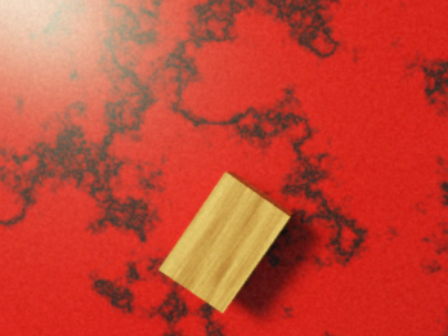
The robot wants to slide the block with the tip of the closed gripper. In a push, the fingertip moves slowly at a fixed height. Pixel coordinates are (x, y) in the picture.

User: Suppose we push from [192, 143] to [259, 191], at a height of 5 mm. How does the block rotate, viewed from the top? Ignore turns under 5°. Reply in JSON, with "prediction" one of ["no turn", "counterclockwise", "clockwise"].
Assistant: {"prediction": "clockwise"}
